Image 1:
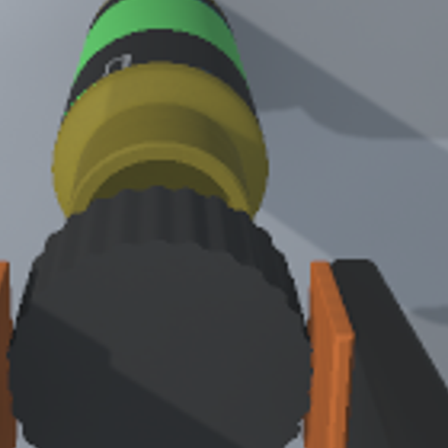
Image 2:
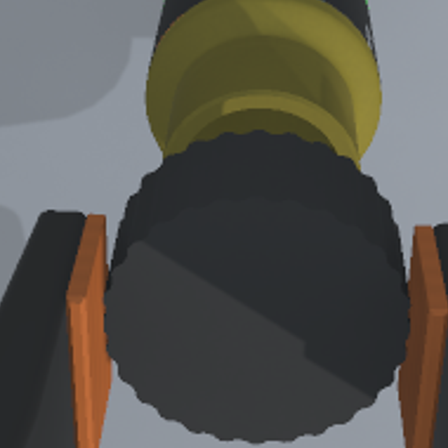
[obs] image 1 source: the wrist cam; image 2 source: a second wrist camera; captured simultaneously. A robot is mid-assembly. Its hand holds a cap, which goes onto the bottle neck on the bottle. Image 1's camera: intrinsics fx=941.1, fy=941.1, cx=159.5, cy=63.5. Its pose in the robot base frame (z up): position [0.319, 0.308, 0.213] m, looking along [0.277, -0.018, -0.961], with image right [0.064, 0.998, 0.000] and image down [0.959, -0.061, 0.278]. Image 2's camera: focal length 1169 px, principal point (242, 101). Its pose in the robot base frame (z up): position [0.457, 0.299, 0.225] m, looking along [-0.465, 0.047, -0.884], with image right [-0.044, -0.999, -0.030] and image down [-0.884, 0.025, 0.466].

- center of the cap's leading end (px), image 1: (160, 311)
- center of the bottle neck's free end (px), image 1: (160, 231)
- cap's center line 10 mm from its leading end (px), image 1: (160, 360)
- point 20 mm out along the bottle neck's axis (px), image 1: (160, 307)
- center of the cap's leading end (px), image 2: (258, 253)
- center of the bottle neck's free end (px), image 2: (260, 180)
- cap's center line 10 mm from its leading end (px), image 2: (256, 306)
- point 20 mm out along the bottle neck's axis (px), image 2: (257, 271)
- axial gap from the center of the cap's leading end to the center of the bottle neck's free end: 18.5 mm
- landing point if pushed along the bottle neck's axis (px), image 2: (260, 170)
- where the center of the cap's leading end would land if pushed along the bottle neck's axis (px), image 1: (160, 241)
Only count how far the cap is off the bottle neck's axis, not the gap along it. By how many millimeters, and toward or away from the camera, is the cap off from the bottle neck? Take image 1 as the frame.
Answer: 1.5 mm away from the camera.
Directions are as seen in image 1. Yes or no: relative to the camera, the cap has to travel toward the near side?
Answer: Yes
